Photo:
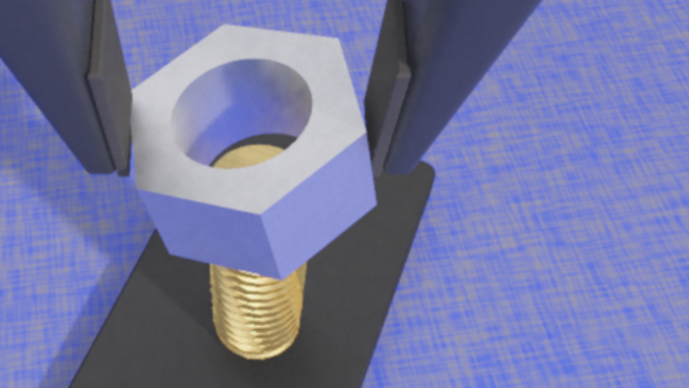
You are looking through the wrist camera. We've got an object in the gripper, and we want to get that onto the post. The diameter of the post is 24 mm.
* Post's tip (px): (259, 184)
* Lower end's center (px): (263, 183)
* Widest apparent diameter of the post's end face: 100 px
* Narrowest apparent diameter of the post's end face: 80 px
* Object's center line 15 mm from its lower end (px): (246, 132)
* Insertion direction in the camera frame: [0.01, 0.54, 0.84]
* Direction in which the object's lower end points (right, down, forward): [0.21, 0.54, 0.82]
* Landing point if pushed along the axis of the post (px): (261, 240)

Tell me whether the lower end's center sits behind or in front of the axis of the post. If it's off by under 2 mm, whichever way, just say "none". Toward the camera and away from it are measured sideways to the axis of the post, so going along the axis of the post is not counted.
In front

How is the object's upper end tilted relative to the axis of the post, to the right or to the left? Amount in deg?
12° left
